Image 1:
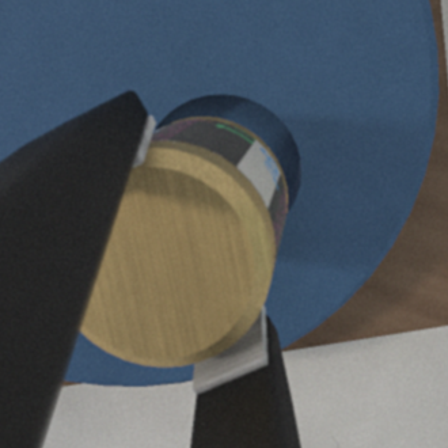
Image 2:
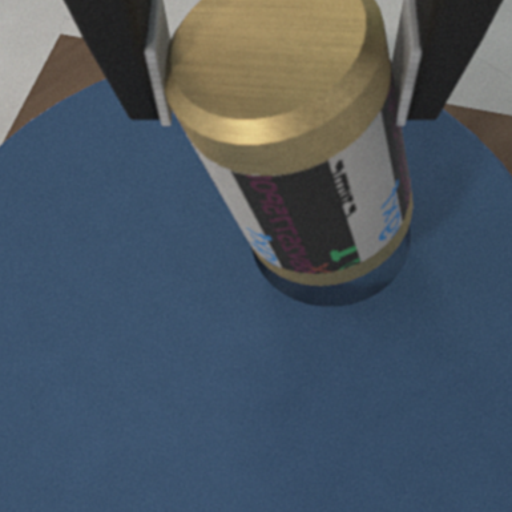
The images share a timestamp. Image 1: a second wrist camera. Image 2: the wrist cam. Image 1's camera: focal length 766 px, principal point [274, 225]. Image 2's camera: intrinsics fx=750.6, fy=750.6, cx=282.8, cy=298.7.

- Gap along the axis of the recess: 10.5 mm
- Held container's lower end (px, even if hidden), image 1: [207, 196]
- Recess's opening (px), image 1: [222, 172]
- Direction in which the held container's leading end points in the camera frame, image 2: [0.24, 0.41, 0.88]
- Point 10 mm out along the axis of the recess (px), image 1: [219, 190]
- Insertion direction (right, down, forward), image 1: [-0.01, -0.39, 0.92]
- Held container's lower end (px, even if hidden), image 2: [329, 215]
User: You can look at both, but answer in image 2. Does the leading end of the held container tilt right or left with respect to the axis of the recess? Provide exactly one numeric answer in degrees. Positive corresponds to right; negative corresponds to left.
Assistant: 10
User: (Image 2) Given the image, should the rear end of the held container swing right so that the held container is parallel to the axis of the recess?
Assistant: Yes
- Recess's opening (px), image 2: [330, 234]
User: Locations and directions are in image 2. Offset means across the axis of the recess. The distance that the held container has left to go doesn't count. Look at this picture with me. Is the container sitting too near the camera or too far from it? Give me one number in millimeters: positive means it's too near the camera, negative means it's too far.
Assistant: +2.4 mm
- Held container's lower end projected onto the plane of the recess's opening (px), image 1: [211, 177]
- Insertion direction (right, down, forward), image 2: [0.06, 0.42, 0.90]
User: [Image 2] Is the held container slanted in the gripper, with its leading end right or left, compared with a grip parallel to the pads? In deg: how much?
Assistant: 14° right
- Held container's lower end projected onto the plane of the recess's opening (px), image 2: [330, 245]
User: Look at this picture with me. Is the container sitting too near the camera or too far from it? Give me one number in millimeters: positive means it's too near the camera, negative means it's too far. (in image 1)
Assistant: -1.4 mm
